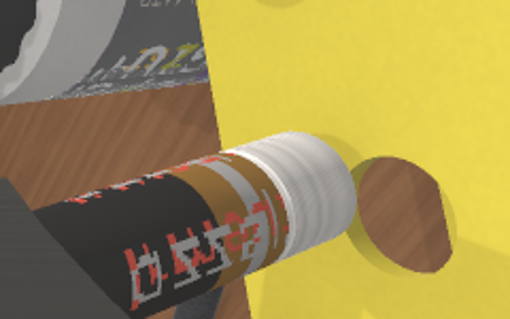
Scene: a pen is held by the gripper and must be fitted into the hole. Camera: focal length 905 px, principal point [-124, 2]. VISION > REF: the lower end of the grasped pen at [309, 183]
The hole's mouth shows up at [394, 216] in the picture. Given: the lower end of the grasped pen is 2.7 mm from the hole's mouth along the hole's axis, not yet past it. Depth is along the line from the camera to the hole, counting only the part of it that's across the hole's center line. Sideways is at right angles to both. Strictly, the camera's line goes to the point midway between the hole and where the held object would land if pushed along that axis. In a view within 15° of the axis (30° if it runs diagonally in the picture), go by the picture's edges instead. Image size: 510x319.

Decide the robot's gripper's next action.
Tilt the pen's rear end 6° up in the image, pivoting on its leading end. Shift the pen 4.5 mm down in the image and 5.3 mm closer to the camera. Then slide it straight in.
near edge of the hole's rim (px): [451, 205]
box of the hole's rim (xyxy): [339, 156, 456, 278]
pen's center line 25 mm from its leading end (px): [122, 252]
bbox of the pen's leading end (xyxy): [270, 139, 352, 227]
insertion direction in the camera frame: [0.88, -0.04, 0.47]
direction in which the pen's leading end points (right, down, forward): [0.86, -0.12, 0.50]
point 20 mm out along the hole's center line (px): [241, 253]
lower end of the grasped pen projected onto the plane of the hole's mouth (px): [328, 179]
